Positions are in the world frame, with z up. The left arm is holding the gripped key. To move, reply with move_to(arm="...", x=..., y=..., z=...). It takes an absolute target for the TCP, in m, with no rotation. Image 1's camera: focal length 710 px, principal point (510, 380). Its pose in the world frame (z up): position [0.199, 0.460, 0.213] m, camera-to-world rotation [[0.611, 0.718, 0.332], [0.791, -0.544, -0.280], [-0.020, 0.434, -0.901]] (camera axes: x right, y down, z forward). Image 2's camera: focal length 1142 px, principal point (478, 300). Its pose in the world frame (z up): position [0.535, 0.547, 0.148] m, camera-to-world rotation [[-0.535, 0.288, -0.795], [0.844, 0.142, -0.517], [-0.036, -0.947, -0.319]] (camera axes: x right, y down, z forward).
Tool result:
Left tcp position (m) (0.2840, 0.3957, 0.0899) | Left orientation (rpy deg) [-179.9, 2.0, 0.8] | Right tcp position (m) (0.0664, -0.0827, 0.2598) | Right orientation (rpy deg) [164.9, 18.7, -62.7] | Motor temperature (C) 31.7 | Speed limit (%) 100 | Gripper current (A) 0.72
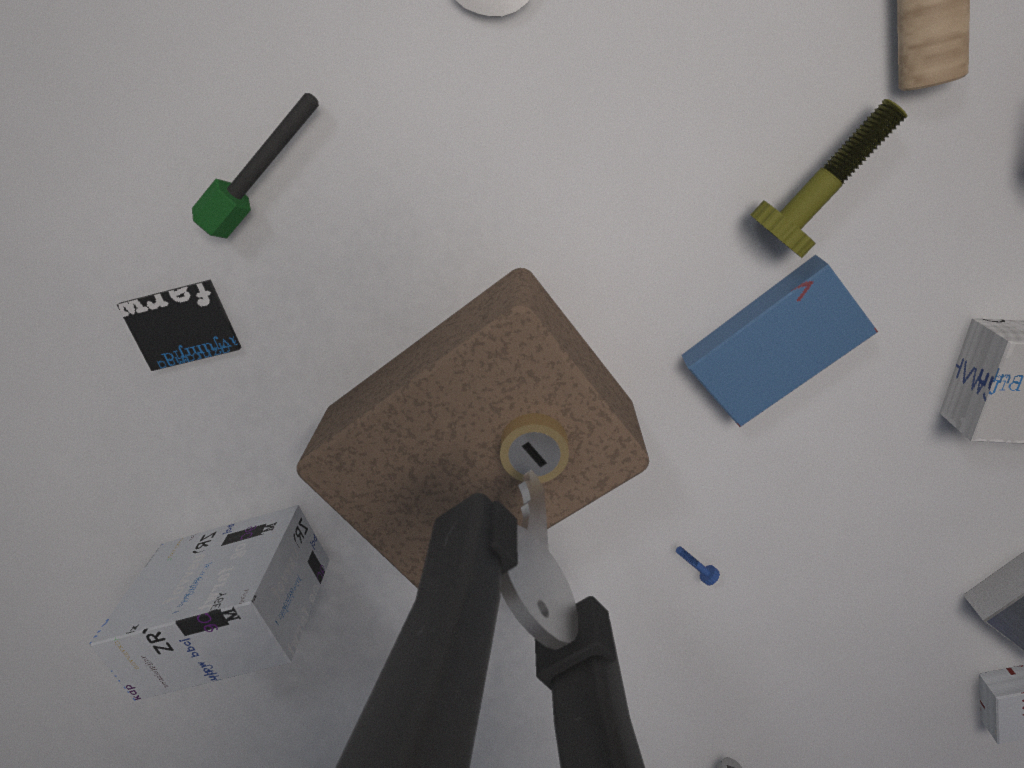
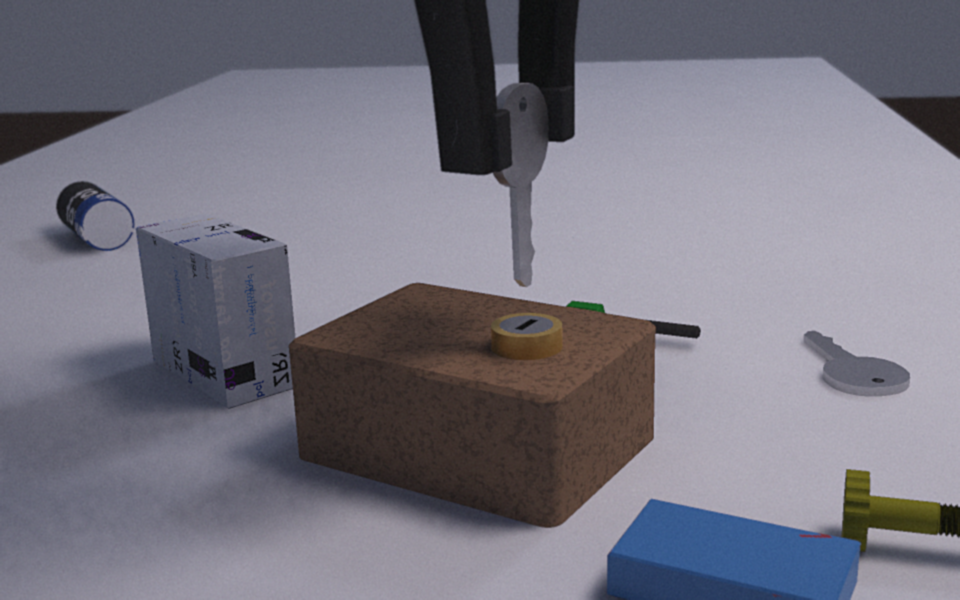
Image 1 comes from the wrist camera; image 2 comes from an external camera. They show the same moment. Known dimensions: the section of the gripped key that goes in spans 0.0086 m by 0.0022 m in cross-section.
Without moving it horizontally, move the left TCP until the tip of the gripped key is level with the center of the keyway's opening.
move_to(arm="left", x=0.2840, y=0.3957, z=0.0791)
